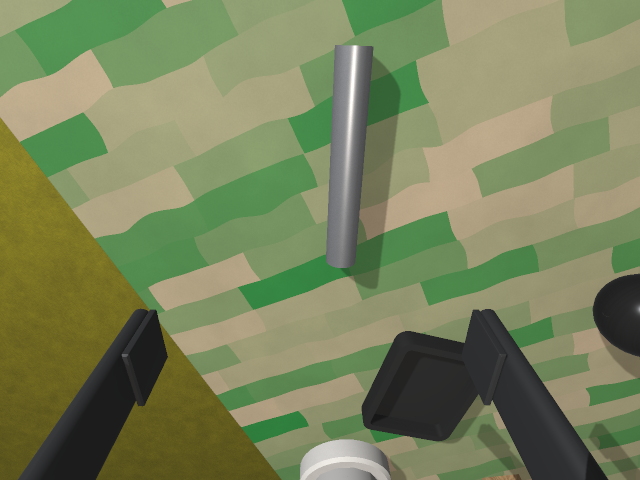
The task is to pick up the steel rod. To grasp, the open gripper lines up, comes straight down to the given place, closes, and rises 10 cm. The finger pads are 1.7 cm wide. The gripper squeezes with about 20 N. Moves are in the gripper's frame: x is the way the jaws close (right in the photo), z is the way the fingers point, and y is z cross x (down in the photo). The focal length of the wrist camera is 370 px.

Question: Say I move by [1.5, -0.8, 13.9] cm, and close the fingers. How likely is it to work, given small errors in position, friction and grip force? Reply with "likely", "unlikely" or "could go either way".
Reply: likely
